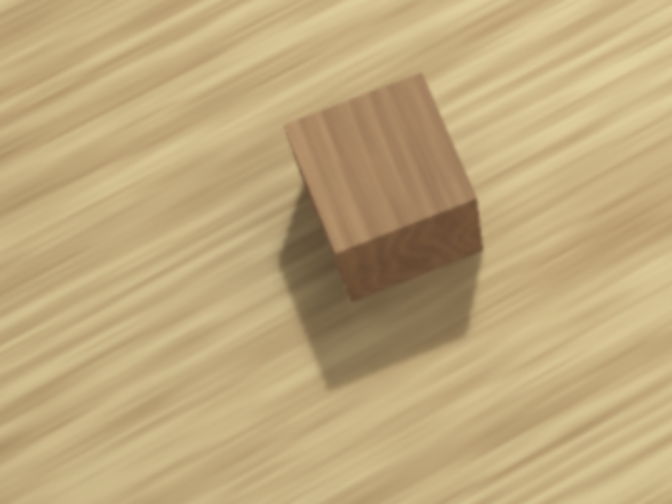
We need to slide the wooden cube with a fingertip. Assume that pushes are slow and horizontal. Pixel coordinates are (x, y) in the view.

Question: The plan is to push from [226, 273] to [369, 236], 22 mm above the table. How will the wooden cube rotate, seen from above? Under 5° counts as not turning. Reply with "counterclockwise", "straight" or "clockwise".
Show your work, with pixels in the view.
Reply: In the view, it goes mostly right.
The center of mass is at [386, 189]. Projected to the push's height, it's at [385, 184].
The push's line passes below the center of mass.
Pushing right, below the center of mass, turns it counterclockwise.
Answer: counterclockwise
